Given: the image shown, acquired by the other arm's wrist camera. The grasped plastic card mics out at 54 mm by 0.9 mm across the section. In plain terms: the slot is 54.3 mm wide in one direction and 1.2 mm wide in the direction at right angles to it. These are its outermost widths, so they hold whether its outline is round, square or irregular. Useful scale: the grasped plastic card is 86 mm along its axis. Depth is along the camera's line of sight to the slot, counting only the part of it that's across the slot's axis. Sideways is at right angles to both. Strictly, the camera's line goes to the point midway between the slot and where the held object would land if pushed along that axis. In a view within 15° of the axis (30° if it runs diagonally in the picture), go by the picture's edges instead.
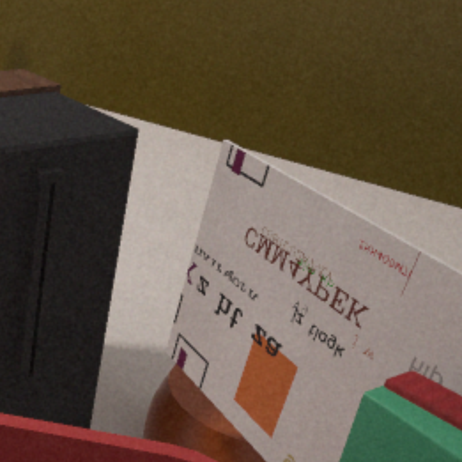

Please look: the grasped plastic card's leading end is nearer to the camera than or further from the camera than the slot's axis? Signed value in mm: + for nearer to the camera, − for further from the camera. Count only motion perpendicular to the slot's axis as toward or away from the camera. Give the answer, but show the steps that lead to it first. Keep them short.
Tip at (193, 252), slot at (41, 285)
Gap along the axis ≈ 19.0 mm
Pushed straight in, it lands at (137, 218)
Its miss has a component of 33.7 px further from the camera
Scale that way ≈ 2.95 px/mm
Offset = 33.7 / 2.95 = 11.4 mm
Answer: -11.4

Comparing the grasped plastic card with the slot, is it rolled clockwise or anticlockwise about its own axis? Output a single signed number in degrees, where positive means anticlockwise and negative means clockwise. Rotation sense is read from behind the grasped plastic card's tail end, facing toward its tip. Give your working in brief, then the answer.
Across its tip, its midline runs from (168, 346) to (223, 145)
Matched to the slot, that would run from (171, 345) to (219, 145)
So it's rolled about 2° clockwise
Answer: -2

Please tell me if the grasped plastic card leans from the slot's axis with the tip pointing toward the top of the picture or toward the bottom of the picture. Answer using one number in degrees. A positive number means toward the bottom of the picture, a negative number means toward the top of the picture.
-7

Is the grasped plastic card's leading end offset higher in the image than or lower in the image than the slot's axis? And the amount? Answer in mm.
26.9 mm higher

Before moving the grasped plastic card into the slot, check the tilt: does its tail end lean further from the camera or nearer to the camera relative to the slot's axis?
Nearer

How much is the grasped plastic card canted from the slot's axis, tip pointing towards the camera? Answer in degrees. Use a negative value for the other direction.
-6
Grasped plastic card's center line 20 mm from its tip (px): (252, 301)
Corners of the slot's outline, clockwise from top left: (50, 187), (54, 187), (33, 372), (29, 373)
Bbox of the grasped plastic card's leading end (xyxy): [166, 145, 225, 346]
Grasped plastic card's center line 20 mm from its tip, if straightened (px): (266, 296)
